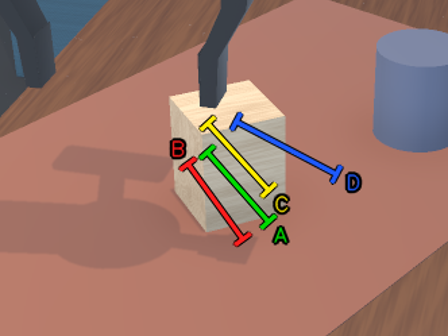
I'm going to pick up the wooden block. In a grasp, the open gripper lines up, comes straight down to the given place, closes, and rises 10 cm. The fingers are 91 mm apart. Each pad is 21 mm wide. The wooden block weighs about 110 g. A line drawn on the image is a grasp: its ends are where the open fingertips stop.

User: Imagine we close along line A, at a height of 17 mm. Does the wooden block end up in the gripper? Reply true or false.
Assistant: true
